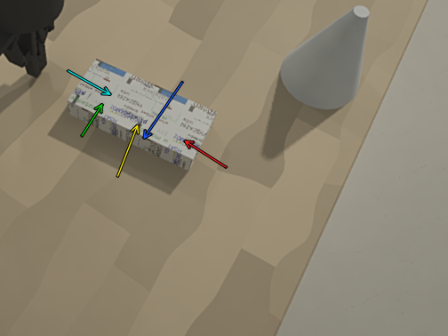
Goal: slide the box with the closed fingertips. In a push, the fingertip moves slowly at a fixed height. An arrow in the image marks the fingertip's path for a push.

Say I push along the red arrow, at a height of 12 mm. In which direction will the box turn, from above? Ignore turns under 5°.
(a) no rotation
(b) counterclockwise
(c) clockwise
a

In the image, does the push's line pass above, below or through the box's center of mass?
Through it

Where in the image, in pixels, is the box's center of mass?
(141, 113)

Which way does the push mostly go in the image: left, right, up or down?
left

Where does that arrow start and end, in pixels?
From (226, 167) to (185, 141)
